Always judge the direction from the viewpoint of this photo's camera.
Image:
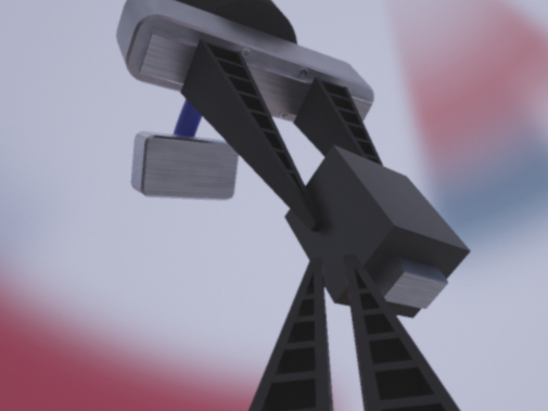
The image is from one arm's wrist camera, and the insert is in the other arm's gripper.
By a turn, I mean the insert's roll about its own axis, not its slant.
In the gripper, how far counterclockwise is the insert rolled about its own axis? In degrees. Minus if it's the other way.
-8
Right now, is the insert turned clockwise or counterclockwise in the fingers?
Clockwise
